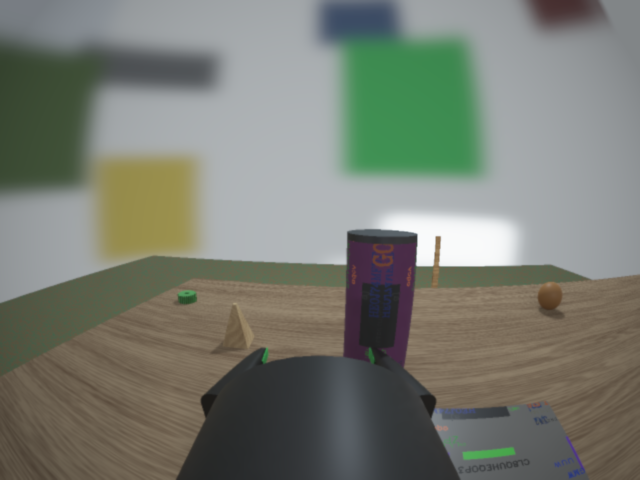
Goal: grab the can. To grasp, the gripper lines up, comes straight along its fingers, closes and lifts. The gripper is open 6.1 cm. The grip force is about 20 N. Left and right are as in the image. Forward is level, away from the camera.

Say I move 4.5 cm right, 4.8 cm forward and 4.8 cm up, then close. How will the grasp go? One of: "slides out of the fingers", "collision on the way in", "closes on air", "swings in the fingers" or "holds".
holds

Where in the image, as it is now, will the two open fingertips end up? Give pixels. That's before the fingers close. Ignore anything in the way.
[339, 259] and [419, 258]

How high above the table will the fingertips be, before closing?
11.5 cm

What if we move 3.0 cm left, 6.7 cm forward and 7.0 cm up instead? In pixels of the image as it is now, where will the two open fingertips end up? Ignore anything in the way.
[243, 226] and [319, 225]

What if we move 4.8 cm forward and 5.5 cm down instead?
[282, 376] and [354, 376]

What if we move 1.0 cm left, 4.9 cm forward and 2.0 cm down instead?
[268, 340] and [344, 342]

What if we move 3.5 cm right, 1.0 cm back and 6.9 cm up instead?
[327, 240] and [442, 240]

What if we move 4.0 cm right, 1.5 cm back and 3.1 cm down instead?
[334, 405] and [429, 396]

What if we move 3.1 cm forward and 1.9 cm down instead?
[277, 350] and [359, 350]

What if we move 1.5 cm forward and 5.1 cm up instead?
[268, 265] and [369, 265]

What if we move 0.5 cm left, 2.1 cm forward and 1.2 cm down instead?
[267, 349] and [354, 350]
